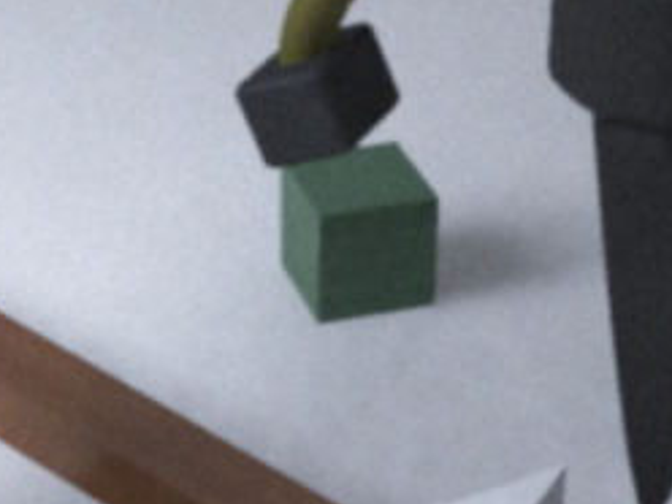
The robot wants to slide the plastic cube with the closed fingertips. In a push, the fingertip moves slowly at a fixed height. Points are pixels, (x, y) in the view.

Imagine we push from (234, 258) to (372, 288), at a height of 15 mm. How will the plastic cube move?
It slides, and turns counterclockwise by about 40° (seen from above).
